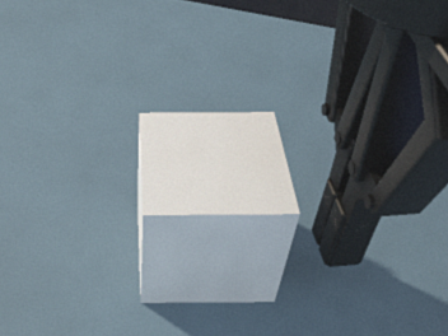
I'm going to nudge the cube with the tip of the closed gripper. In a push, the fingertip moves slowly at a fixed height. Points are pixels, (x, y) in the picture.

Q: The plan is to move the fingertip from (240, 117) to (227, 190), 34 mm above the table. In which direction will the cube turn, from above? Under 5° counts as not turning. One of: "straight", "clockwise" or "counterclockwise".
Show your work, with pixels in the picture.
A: In the picture, it goes mostly down.
The center of mass is at (207, 207). Projected to the push's height, it's at (208, 194).
The push's line passes right of the center of mass.
Pushing down, right of the center of mass, turns it clockwise.
Answer: clockwise
